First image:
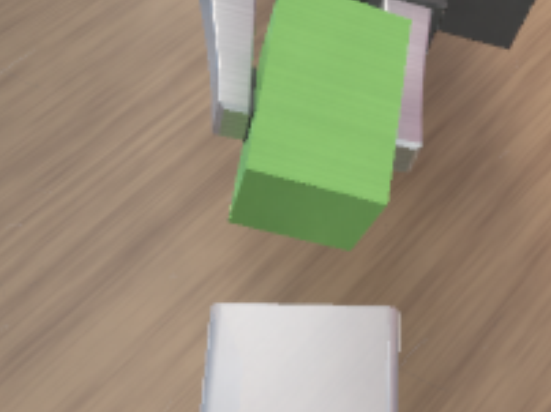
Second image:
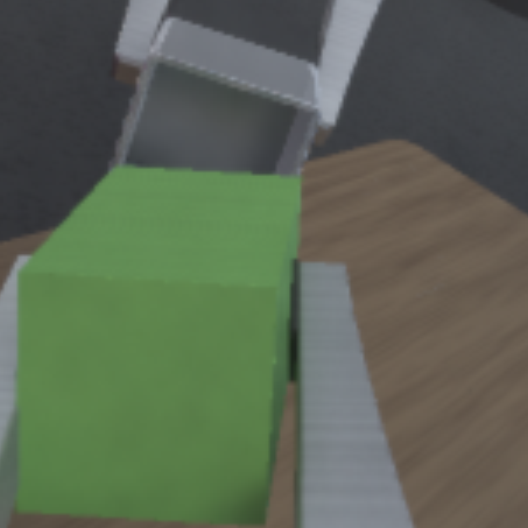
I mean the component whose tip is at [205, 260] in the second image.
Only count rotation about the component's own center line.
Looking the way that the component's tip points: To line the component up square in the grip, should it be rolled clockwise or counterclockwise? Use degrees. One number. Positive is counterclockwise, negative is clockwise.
0
